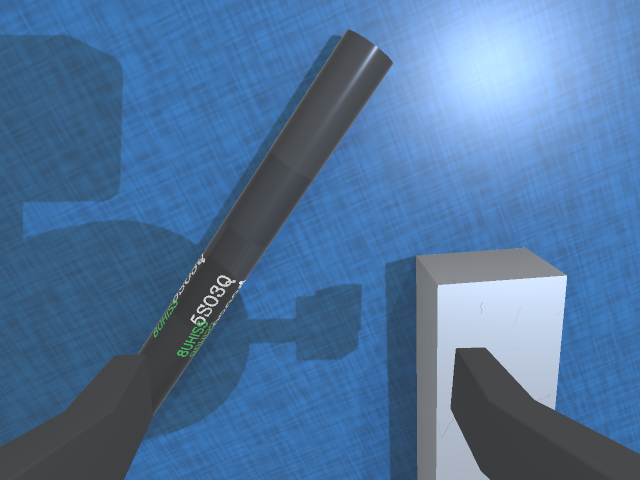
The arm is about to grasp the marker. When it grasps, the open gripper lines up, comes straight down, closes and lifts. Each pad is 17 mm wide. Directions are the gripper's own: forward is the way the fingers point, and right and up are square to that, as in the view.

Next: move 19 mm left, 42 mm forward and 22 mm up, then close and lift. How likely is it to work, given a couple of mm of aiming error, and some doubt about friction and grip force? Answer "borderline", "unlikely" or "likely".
unlikely

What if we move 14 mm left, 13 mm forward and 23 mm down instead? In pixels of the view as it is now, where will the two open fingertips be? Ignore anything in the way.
[120, 434] and [381, 427]

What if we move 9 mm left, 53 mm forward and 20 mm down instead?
[174, 349] and [377, 344]

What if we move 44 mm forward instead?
[191, 306] and [411, 303]
